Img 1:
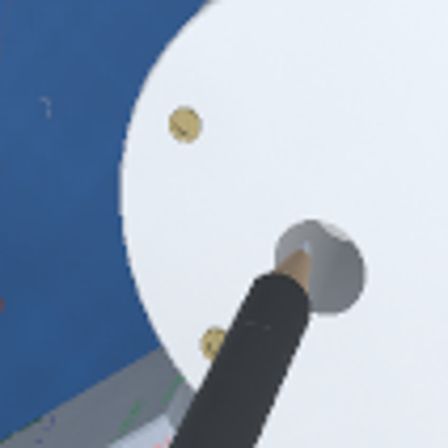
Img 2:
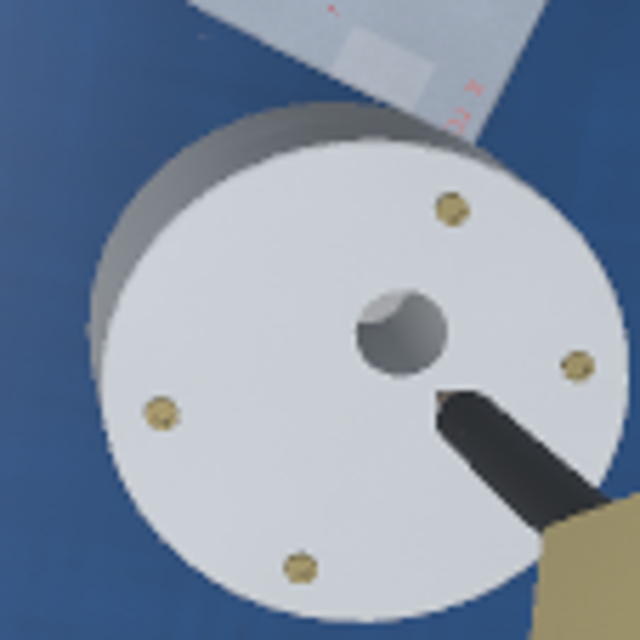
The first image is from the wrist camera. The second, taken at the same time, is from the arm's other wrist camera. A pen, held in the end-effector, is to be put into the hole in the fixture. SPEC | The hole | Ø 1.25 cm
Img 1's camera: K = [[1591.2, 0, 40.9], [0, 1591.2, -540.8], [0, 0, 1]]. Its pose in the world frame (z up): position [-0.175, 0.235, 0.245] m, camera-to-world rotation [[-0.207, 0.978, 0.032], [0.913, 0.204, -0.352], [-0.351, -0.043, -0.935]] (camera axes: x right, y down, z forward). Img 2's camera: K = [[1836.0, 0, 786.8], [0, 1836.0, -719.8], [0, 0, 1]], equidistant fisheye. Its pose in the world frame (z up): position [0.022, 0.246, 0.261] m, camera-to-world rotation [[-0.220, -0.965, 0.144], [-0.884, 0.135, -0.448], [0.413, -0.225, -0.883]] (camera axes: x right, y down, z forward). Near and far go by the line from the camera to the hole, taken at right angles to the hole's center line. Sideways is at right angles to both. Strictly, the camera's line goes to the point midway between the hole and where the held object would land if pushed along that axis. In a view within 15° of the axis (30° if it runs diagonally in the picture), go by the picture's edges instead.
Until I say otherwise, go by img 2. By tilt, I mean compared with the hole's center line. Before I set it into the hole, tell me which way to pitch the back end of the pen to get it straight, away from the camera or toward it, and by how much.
Away from the camera by 5°
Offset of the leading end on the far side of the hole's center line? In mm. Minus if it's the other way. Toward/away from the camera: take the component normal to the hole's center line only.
+6.5
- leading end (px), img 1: (308, 244)
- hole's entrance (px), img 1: (319, 267)
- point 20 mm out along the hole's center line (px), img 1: (289, 337)
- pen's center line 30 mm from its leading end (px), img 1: (244, 378)
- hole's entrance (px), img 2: (401, 333)
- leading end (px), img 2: (438, 392)
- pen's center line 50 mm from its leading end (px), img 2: (554, 500)
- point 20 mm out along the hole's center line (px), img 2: (438, 382)
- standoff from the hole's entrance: 8.3 mm
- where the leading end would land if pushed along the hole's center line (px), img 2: (423, 372)
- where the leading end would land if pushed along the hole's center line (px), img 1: (319, 218)
